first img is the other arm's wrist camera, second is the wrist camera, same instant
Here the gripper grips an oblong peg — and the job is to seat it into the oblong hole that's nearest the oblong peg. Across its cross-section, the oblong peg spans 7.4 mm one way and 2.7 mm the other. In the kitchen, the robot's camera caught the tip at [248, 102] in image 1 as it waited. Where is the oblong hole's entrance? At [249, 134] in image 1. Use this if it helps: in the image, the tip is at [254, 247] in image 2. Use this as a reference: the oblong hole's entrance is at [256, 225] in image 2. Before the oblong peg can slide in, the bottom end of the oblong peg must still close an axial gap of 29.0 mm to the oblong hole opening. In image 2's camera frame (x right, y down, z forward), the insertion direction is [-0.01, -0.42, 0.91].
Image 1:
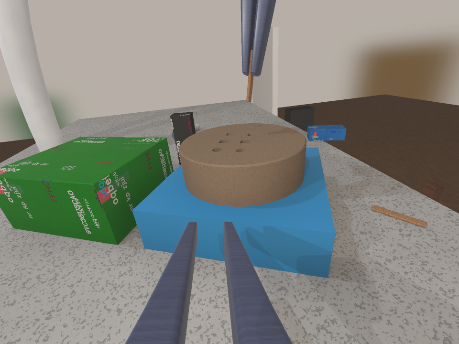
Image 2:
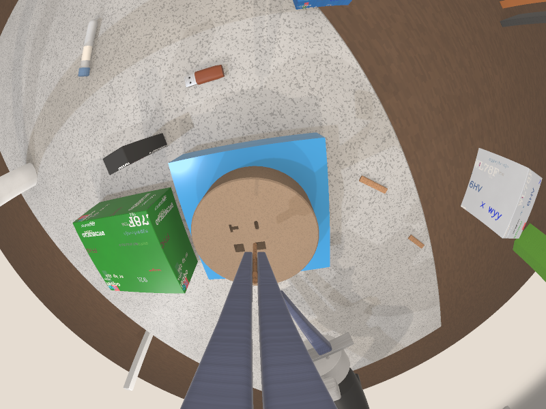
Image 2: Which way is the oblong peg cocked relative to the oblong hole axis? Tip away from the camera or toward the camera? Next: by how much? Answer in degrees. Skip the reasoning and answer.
Away, 13.0°
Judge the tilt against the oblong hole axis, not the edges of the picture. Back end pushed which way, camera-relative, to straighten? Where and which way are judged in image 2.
Away from the camera.
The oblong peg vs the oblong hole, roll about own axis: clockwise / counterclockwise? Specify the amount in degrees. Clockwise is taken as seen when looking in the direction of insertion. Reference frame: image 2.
Unclear from this view: probably between 23.0° clockwise and 6.0° counterclockwise. I'd look again from closer, or from another side.
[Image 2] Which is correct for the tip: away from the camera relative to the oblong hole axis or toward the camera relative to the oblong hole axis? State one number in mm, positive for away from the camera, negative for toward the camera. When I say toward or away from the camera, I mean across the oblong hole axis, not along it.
0.5
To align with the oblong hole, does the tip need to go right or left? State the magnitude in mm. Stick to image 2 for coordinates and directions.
Left, 0.5 mm
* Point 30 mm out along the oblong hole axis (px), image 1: [248, 100]
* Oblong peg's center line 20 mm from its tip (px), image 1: [250, 77]
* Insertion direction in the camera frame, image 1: [0.08, 0.89, 0.44]
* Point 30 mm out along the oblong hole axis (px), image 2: [254, 247]
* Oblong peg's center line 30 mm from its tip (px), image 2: [254, 269]
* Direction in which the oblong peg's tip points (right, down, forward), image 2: [-0.08, -0.21, 0.97]
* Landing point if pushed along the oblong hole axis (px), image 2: [257, 225]
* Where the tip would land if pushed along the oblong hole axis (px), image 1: [250, 134]
